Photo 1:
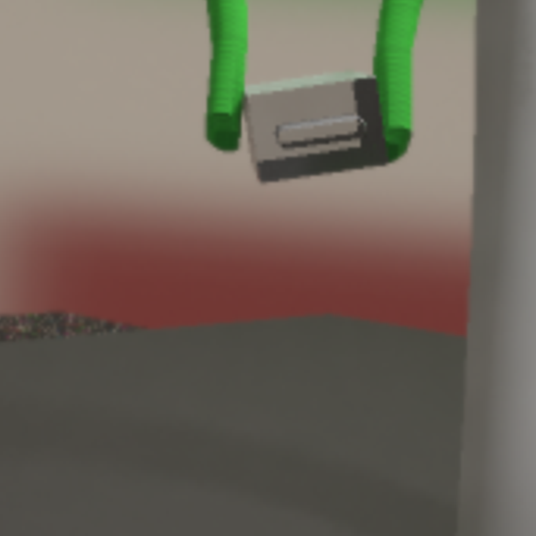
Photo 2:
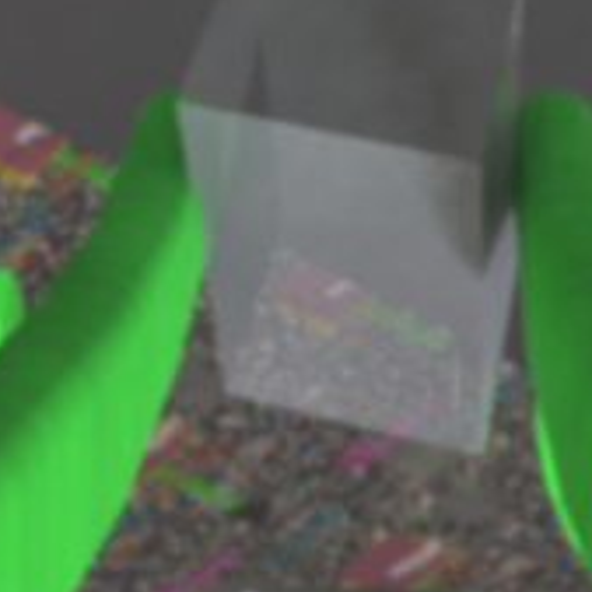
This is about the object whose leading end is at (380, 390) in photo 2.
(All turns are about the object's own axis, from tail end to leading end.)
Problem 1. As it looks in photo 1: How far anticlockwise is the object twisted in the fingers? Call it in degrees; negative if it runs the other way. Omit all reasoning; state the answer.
+13
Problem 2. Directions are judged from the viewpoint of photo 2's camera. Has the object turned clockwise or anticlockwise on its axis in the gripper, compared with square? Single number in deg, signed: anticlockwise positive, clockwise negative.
-13
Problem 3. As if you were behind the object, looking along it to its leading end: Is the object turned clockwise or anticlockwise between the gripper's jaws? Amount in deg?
Clockwise, 13°
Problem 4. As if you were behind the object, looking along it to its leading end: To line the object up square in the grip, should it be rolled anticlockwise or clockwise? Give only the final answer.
Anticlockwise
